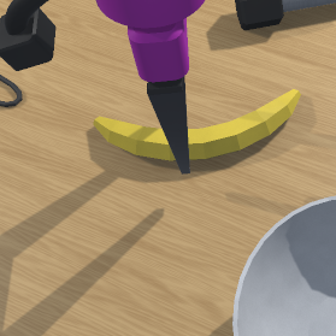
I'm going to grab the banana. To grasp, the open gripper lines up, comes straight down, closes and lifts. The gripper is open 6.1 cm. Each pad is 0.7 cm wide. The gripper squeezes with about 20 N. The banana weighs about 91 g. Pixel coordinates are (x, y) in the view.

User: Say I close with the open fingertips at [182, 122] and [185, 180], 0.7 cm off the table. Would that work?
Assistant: Yes.
